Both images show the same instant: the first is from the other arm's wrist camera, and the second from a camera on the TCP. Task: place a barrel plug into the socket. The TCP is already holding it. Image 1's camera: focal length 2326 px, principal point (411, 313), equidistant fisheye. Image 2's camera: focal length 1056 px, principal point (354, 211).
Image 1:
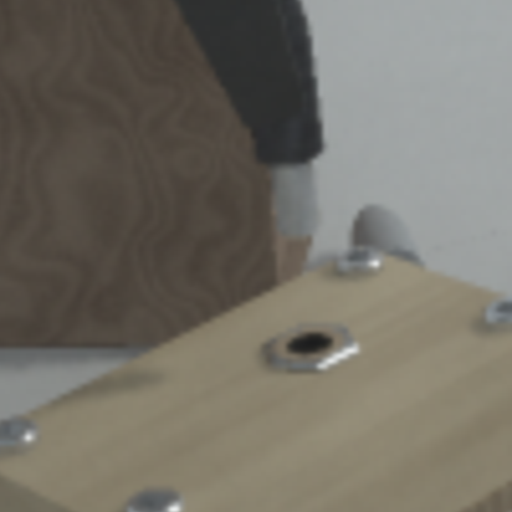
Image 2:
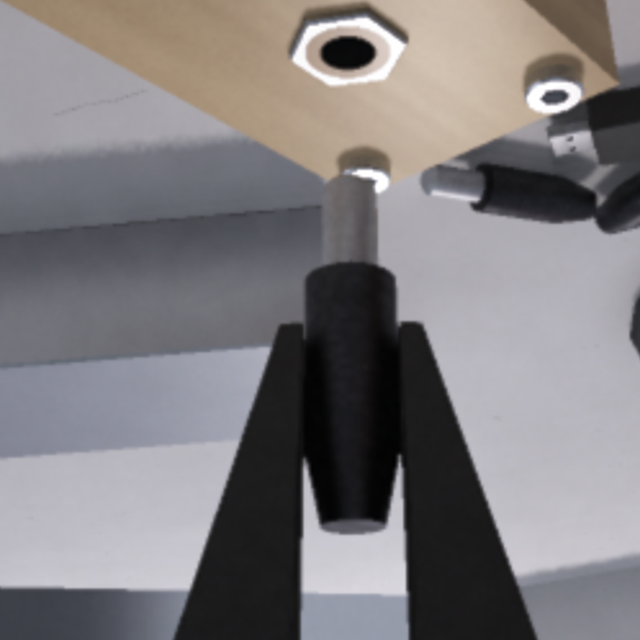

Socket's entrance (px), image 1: (309, 344)
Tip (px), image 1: (300, 232)
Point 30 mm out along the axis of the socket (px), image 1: (281, 129)
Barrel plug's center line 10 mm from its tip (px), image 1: (290, 159)
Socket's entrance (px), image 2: (348, 53)
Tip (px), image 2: (349, 182)
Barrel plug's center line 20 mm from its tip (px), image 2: (351, 370)
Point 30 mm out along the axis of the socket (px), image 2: (351, 309)
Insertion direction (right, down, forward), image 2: [-0.01, -0.88, 0.48]
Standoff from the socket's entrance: 15.8 mm
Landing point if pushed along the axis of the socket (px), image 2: (347, 56)
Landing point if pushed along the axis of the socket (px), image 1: (314, 343)
